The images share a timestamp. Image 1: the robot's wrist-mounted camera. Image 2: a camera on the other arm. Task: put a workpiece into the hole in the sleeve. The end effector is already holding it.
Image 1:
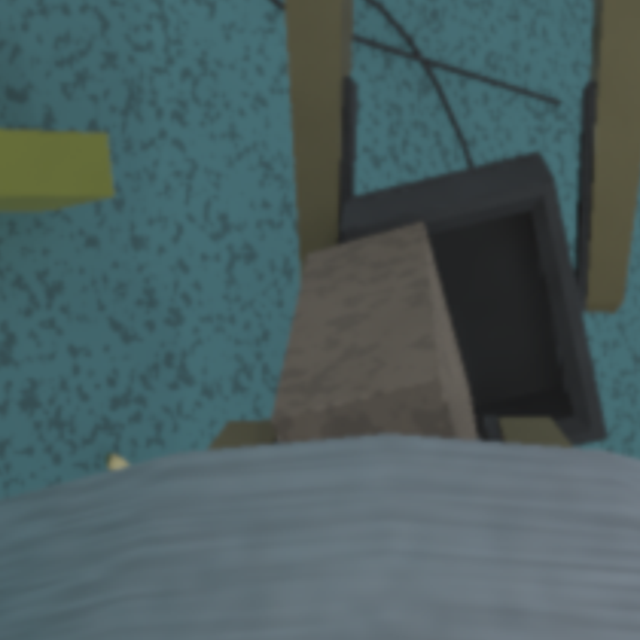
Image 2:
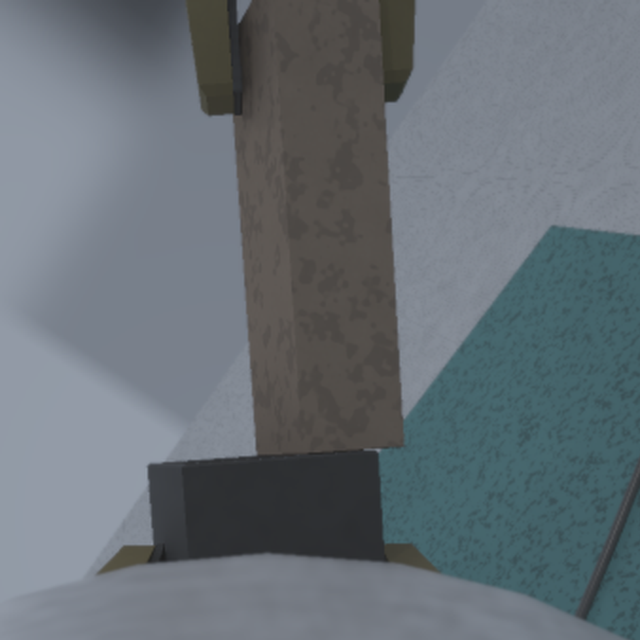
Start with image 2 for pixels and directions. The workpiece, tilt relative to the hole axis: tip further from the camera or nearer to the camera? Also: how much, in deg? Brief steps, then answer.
Tip at (325, 451)
50 mm back along its center line: (305, 139)
If it were straight, that would be at (305, 139)
The difference has a component of 0.0 px further from the camera
At about 1.98 px/mm, that's 0.0 / 1.98 = 0.0 mm
Its tail end leans asin(0.0 / 50) = 0° that way
=> 0°
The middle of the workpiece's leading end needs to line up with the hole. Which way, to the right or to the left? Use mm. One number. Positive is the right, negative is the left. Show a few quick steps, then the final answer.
Tip at (325, 451), hole at (251, 457)
Gap along the axis ≈ 0.1 mm
Pushed straight in, it lands at (325, 452)
Its miss has a component of 74.7 px to the right
Scale that way ≈ 6.05 px/mm
Offset = 74.7 / 6.05 = 12.3 mm
=> -12.3
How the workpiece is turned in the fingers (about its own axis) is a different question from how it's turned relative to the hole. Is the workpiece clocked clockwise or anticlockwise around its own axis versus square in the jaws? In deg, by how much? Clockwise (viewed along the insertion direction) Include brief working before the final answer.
Across its tip, its midline runs from (277, 455) to (372, 448)
Square in the fingers, that would run from (275, 455) to (375, 448)
So it's rolled about 15° anticlockwise
=> Anticlockwise, 15°
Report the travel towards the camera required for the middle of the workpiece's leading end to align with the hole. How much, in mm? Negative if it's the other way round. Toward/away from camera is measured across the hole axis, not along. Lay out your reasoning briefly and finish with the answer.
Image 2: tip at (325, 451), hole at (251, 457)
Image 1: tip at (389, 323), hole at (477, 337)
Let g be the gap along the axis, d the offset away from image 2's camera, and s the offset to the right in image 2
s ≈ 12.3 mm
In image 2 it looks 0.1 mm out along the axis: 1.0 g + 0.02 d = 0.1
In image 1 it looks -4.3 mm out along the axis: 0.28 g + 0.93 d - 0.24 s = -4.3
Solving: g = 0.1 mm, d = -1.5 mm
=> -1.5
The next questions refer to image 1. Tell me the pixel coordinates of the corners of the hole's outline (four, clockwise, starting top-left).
(374, 250), (531, 212), (576, 421), (425, 454)
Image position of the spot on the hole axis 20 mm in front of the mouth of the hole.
(485, 380)
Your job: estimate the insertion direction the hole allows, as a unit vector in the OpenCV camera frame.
[0.04, -0.32, 0.95]
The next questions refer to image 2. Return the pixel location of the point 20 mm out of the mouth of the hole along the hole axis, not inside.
(242, 336)
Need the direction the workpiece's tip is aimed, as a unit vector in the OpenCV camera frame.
[0.07, 0.99, 0.08]
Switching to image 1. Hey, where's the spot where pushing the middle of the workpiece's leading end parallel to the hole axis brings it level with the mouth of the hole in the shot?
(389, 323)
